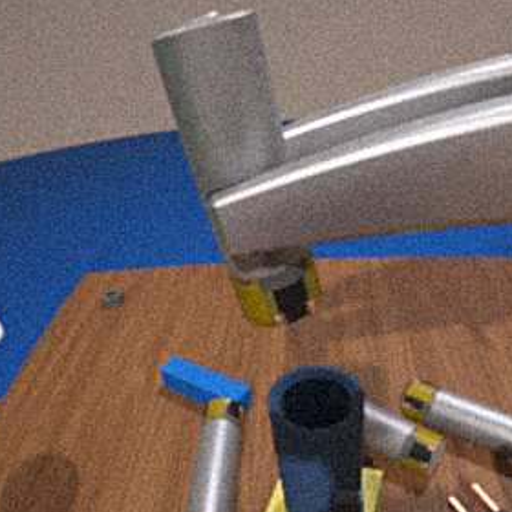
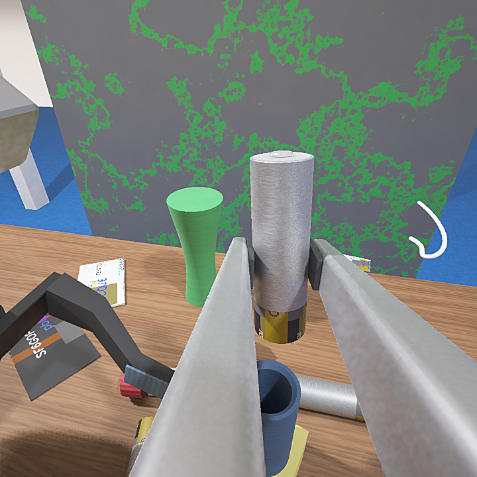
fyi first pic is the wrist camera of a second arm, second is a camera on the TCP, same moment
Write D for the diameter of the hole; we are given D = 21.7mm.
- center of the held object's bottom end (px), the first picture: [282, 300]
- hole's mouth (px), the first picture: [315, 397]
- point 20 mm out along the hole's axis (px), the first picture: [312, 344]
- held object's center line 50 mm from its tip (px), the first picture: [226, 113]
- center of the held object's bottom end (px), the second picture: [279, 326]
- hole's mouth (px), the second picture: [268, 387]
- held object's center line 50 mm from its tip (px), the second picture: [280, 213]
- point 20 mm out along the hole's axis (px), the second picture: [271, 360]
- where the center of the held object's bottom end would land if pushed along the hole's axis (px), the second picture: [274, 374]
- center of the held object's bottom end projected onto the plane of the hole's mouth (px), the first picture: [291, 393]
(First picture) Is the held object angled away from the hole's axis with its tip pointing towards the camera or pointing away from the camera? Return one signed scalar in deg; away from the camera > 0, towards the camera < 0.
4
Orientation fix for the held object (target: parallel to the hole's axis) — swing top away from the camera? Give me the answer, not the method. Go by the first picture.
yes
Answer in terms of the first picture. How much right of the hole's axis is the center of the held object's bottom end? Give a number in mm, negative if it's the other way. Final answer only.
-7.2
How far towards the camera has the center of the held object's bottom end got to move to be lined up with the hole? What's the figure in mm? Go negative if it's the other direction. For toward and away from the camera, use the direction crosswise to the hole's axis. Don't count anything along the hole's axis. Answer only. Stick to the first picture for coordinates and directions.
2.5
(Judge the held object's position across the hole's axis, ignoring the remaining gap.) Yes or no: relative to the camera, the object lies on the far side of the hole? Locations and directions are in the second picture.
Yes
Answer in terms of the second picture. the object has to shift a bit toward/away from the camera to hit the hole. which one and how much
toward, 7.2 mm
